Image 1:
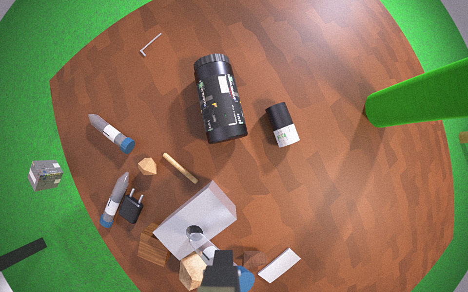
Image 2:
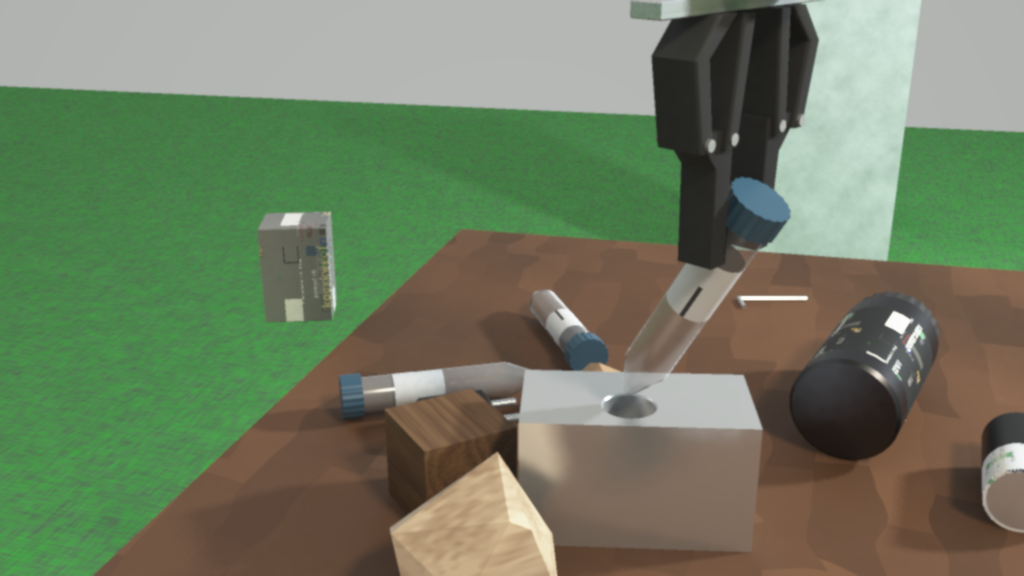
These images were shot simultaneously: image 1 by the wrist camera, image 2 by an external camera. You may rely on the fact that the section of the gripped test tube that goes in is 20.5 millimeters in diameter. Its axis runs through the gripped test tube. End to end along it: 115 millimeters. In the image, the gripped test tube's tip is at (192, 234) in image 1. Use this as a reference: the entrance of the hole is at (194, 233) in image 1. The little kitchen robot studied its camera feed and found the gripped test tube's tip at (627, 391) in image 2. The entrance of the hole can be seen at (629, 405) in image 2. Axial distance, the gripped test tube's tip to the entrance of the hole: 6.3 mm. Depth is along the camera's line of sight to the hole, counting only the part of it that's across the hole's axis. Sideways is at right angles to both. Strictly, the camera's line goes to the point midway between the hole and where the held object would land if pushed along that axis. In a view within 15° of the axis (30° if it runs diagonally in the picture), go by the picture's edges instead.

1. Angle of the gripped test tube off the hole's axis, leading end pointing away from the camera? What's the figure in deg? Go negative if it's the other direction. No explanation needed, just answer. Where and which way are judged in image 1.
+14

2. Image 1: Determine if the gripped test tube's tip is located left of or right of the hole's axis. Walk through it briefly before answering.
Leading end at (192, 234), hole at (194, 233)
Gap along the axis ≈ 6.3 mm
Pushed straight in, it lands at (193, 232)
Its miss has a component of 1.5 px left
Scale that way ≈ 0.76 px/mm
Offset = 1.5 / 0.76 = 2.0 mm
Answer: left

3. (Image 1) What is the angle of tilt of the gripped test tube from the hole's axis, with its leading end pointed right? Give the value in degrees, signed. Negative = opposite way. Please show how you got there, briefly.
Leading end at (192, 234)
50 mm back along its center line: (207, 251)
If it were straight, that would be at (183, 254)
The difference has a component of 21.7 px right
At about 0.96 px/mm, that's 21.7 / 0.96 = 22.6 mm
Its back end leans asin(22.6 / 50) = 27° that way, so its leading end points left
Answer: -27
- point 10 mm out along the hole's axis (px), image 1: (193, 236)
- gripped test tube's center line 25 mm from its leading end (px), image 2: (653, 354)
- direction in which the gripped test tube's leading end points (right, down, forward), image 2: [-0.37, 0.70, 0.62]
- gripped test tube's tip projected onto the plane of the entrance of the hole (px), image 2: (627, 403)

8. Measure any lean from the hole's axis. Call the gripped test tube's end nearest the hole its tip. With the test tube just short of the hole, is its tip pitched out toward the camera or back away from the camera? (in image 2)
Back away from the camera
